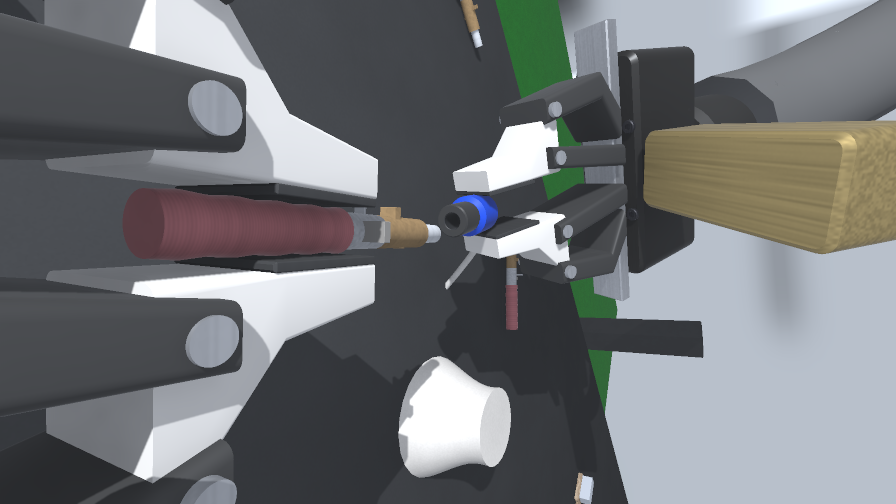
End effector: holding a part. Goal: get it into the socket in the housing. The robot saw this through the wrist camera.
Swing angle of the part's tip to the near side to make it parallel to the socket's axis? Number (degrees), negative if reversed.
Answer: 3
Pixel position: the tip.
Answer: [433, 233]
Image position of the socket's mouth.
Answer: [452, 221]
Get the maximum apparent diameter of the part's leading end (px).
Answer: 18
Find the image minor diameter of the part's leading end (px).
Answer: 16
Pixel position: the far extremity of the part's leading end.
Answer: [426, 236]
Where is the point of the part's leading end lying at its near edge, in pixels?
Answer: [441, 231]
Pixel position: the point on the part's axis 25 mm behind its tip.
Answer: [374, 231]
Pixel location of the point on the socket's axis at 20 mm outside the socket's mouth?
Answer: [416, 232]
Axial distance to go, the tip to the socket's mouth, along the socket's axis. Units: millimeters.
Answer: 11.5 mm
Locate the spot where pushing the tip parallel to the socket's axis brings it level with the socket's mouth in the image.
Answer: [452, 227]
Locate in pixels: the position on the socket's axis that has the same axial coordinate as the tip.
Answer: [433, 227]
